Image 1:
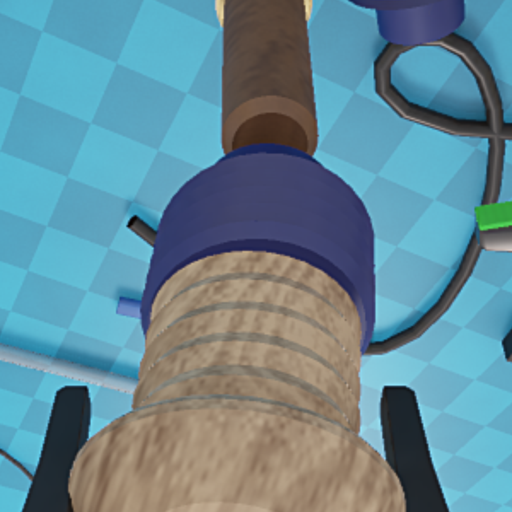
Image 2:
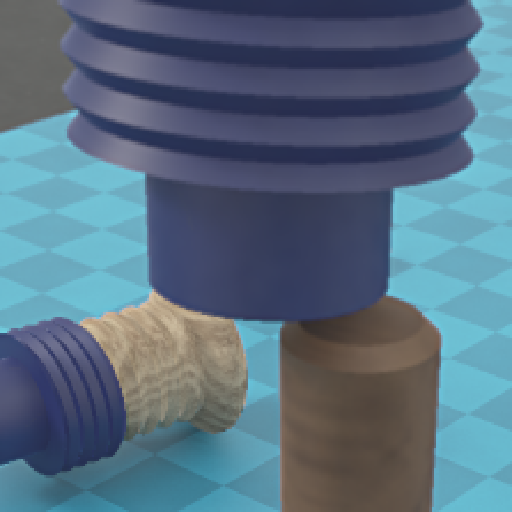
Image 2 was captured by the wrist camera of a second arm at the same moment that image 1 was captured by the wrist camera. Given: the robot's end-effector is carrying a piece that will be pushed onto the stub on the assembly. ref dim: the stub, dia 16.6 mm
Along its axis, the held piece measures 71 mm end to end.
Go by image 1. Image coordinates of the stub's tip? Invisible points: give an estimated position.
(270, 145)

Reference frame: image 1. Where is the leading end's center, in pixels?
(269, 201)

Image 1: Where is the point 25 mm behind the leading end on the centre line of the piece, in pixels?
(258, 300)

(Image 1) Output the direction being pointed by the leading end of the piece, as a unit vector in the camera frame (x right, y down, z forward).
[0.09, -0.75, 0.66]

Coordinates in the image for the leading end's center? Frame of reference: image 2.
(269, 282)

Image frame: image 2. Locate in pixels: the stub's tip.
(361, 318)

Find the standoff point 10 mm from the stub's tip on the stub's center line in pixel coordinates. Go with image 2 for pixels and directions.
(363, 222)

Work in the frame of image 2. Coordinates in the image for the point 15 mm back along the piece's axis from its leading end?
(270, 128)

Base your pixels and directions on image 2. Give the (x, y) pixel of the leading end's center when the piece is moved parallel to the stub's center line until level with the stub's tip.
(269, 307)

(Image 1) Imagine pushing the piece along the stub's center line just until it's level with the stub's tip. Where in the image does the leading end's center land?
(268, 191)

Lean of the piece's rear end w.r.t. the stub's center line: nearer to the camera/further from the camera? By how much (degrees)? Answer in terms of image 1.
0°

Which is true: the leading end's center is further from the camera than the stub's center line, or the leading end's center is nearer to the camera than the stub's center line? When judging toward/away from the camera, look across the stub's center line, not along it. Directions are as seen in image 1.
Further

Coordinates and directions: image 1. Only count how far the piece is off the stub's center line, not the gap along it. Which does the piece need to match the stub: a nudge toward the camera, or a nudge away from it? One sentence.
It needs a nudge toward the camera.

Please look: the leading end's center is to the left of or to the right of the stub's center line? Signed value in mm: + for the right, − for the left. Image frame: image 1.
-0.5

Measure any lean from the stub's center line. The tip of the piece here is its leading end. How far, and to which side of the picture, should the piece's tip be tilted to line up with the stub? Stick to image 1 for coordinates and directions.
5° to the left

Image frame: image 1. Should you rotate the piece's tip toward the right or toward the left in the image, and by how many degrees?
Toward the left, 5°

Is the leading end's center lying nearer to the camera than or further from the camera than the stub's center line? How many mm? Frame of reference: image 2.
2.2 mm further
